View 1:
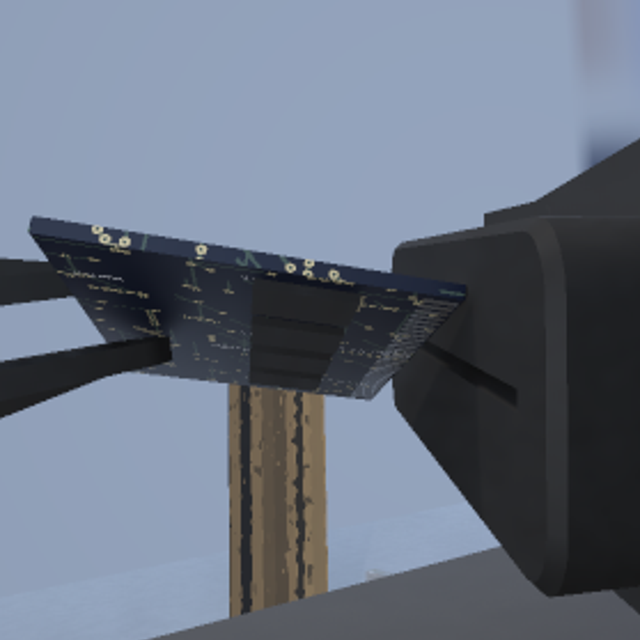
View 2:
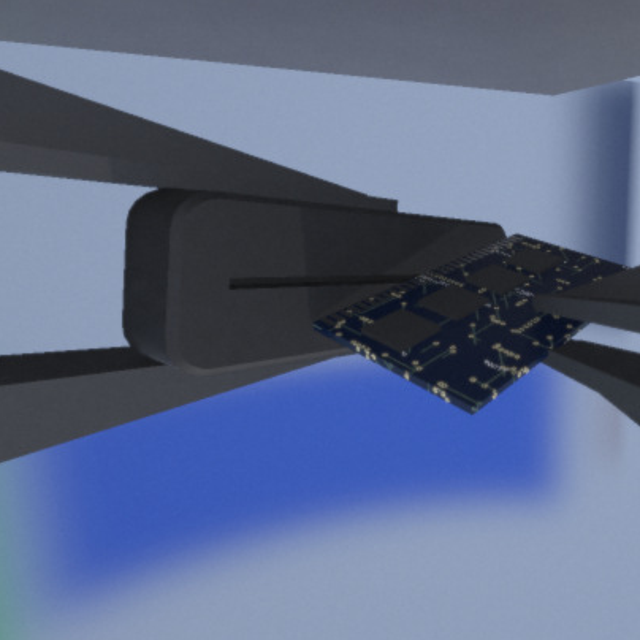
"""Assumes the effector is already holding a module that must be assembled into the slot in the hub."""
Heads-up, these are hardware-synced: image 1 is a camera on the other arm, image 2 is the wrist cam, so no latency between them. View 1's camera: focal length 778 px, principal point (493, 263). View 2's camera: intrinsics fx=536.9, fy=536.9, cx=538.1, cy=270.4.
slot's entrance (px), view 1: (441, 356)
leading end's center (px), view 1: (406, 358)
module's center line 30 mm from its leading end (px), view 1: (173, 327)
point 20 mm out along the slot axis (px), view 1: (267, 363)
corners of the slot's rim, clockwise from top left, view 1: (403, 328), (514, 387), (514, 411), (403, 340)
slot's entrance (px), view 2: (381, 279)
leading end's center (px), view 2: (433, 272)
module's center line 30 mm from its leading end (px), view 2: (540, 312)
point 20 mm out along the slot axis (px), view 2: (453, 291)
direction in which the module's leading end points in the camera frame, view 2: [-0.82, -0.27, 0.50]
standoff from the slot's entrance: 2.1 mm
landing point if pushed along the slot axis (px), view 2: (427, 271)
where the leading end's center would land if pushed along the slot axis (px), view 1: (422, 357)
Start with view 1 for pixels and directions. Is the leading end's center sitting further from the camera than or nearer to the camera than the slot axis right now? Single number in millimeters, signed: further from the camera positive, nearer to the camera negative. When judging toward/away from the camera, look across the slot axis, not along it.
+13.6
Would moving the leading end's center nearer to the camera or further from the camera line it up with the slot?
nearer
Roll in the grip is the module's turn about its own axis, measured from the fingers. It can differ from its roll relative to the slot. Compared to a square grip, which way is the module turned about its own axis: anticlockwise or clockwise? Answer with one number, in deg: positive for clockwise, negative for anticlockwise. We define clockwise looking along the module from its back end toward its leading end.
-19
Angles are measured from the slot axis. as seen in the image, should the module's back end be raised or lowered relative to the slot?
it should be lowered.
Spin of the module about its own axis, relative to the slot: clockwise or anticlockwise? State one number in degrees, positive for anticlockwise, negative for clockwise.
+19
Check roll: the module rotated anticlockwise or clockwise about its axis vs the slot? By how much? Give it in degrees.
anticlockwise, 19 deg
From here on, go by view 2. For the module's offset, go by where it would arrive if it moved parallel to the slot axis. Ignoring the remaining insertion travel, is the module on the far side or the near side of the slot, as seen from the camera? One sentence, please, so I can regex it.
It is on the far side.
